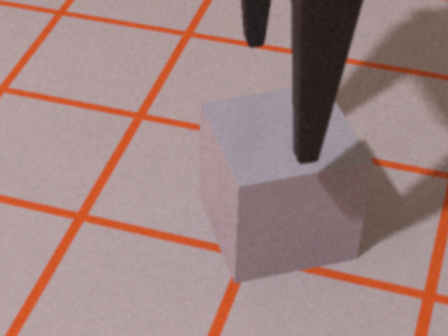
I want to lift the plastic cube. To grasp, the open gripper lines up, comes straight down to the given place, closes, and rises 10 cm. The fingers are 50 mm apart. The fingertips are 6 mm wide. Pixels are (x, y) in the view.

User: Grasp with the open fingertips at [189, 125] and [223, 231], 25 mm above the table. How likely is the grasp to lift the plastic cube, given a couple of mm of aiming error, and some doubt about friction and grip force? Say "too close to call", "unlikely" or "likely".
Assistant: unlikely
